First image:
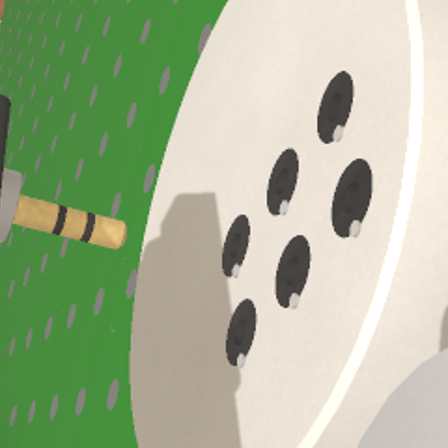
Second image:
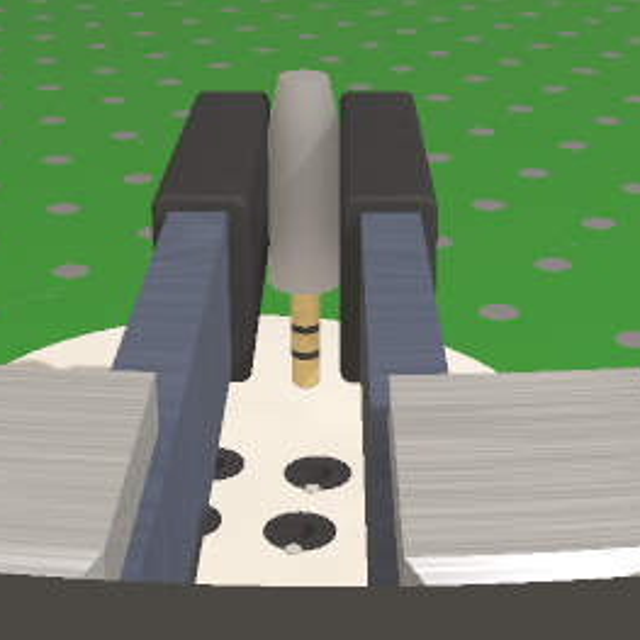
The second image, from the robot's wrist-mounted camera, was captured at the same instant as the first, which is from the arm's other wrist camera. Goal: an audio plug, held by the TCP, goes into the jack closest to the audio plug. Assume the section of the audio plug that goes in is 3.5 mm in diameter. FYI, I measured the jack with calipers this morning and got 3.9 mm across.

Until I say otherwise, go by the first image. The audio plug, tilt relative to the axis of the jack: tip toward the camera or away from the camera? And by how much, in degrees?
0°

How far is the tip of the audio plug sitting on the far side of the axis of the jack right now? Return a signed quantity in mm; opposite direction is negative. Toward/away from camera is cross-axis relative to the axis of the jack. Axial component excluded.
-2.1

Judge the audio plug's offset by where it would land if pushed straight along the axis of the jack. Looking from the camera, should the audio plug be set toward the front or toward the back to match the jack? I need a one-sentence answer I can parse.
It should be set toward the back.
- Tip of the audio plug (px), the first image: x=123, y=236
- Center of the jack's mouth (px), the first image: x=292, y=271
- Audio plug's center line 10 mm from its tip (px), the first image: x=43, y=216
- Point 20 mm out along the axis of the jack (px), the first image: x=146, y=238
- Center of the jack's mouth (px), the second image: x=299, y=531
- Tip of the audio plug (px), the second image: x=306, y=383
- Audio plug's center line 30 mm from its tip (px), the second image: x=304, y=154
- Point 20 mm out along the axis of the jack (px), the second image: x=297, y=401
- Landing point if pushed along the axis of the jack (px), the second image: x=307, y=538
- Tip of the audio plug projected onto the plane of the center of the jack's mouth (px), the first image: x=298, y=275
